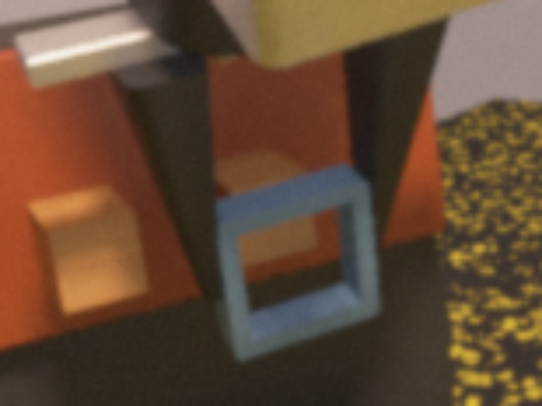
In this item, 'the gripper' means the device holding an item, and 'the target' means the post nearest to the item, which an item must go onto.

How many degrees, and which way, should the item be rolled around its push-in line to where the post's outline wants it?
2.8° clockwise.
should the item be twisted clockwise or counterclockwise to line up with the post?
clockwise
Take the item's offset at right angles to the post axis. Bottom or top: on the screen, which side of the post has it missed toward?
bottom
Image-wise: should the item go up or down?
Up
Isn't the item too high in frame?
No
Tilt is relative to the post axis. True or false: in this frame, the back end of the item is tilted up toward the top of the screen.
False
